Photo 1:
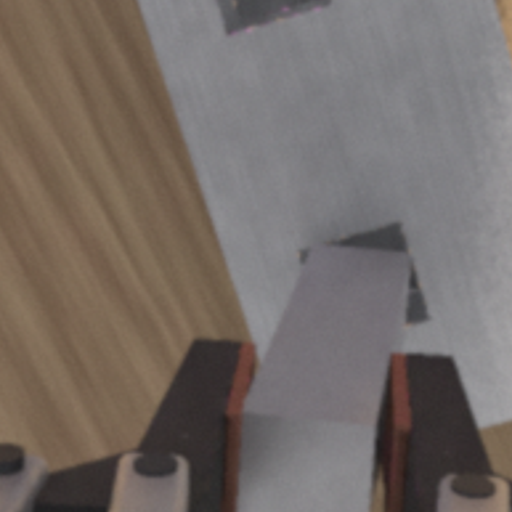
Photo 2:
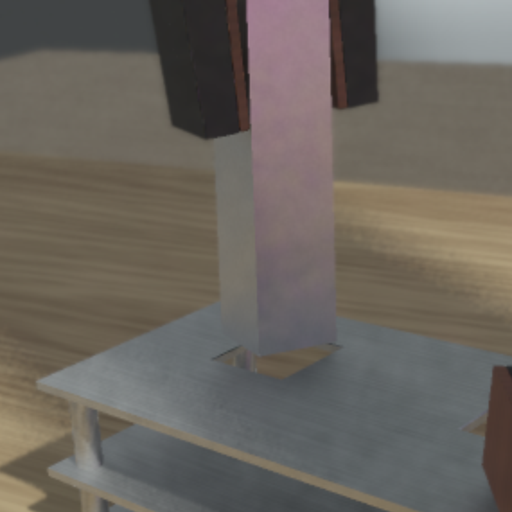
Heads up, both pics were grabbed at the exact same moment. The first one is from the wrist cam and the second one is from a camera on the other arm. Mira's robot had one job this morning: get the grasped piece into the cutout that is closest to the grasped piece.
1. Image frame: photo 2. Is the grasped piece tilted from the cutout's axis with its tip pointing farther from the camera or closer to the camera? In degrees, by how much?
3° closer

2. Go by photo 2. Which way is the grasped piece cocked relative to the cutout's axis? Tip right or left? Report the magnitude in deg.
3° left

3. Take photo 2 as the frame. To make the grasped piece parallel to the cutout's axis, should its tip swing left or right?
Right

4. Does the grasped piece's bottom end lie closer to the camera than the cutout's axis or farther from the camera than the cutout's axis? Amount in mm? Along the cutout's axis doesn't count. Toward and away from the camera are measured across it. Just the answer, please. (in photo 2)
1 mm farther

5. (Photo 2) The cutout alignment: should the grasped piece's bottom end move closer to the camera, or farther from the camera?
Closer

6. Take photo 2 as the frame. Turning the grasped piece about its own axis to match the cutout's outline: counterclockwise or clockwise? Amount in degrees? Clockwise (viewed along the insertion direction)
21° counterclockwise

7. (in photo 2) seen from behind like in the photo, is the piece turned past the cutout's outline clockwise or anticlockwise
clockwise
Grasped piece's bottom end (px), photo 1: [358, 294]
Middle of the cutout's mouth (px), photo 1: [364, 285]
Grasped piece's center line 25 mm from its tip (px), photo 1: [341, 353]
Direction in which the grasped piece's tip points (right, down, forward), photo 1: [0.10, -0.24, 0.97]
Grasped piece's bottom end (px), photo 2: [278, 337]
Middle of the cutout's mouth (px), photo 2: [277, 353]
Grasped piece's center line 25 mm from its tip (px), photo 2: [274, 203]
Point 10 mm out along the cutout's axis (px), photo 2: [273, 301]
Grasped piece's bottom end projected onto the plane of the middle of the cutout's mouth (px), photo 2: [279, 350]
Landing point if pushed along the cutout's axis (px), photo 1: [359, 289]
